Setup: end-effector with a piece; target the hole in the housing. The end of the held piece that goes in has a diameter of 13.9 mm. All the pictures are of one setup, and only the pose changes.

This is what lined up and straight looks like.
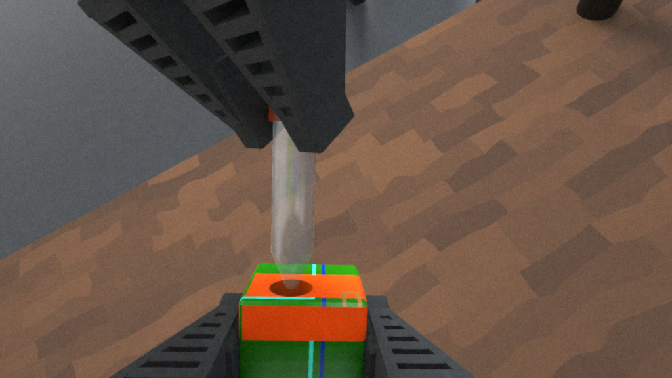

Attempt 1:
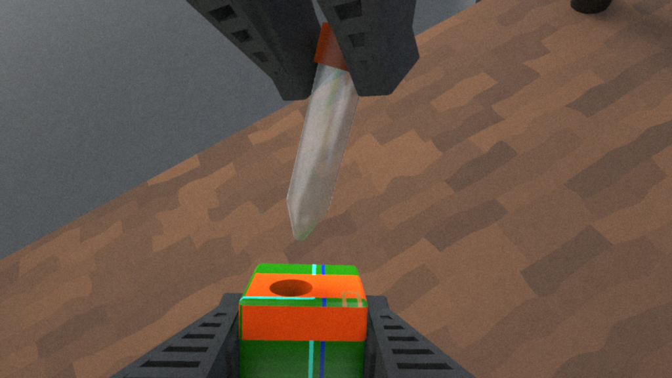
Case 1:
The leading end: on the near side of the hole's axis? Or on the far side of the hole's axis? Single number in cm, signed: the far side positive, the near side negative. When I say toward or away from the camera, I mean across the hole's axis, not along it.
-0.1

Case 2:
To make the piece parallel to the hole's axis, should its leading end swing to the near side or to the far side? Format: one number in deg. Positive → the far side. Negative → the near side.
-13

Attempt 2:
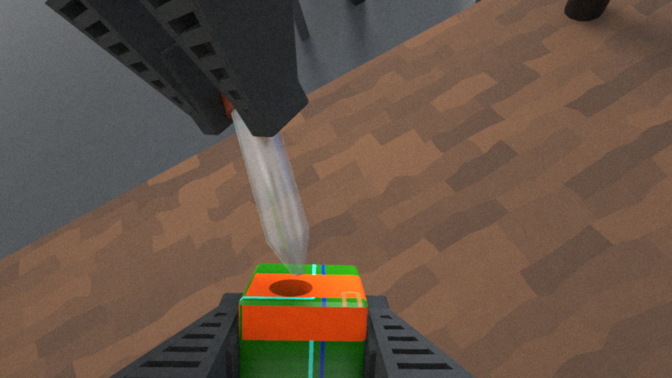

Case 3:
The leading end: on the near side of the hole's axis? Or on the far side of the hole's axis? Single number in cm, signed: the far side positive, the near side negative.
-1.0

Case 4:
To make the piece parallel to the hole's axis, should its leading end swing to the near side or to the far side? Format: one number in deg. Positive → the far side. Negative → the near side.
15

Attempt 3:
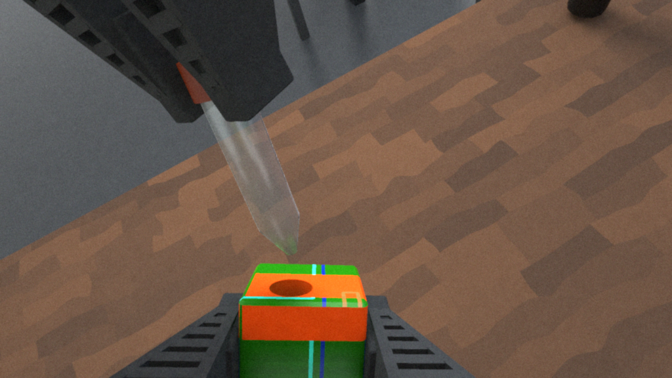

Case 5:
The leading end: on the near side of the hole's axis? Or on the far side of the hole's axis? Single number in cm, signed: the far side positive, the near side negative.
0.0

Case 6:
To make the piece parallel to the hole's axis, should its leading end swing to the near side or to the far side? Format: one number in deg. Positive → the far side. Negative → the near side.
-18

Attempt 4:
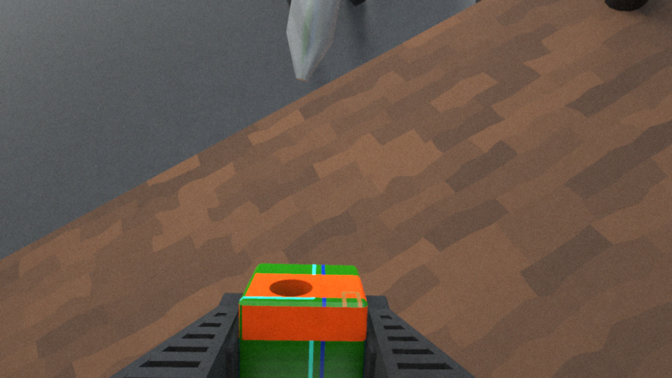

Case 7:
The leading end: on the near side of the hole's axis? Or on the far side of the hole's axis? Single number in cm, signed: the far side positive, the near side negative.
-0.4

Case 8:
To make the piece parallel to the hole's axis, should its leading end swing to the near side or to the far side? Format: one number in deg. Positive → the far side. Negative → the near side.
-2

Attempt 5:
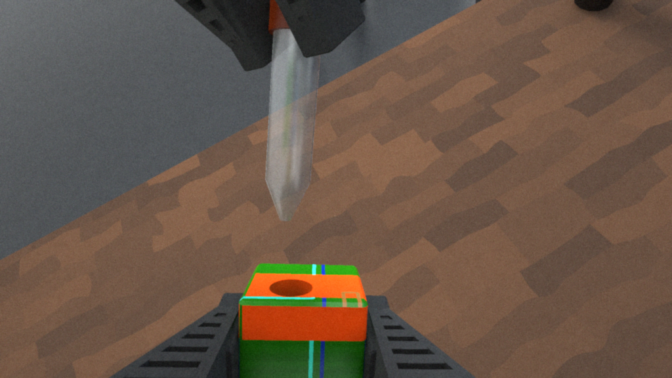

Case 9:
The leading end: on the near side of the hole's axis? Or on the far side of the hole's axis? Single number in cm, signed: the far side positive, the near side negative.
-0.5

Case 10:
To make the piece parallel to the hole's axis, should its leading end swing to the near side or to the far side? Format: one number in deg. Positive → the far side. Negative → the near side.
-3

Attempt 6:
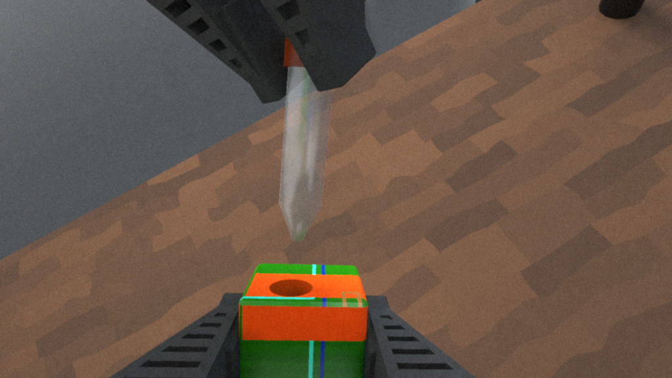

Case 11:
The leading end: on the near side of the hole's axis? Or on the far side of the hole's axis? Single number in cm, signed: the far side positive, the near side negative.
0.2

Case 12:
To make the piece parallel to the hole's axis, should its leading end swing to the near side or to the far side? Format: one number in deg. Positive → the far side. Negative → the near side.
-6

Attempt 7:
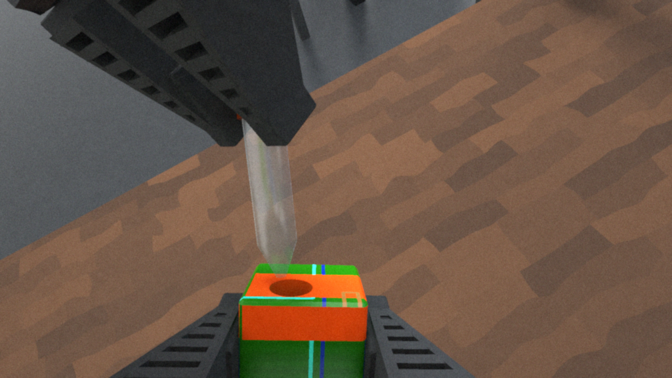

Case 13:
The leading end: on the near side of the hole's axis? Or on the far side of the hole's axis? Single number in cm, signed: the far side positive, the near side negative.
0.5
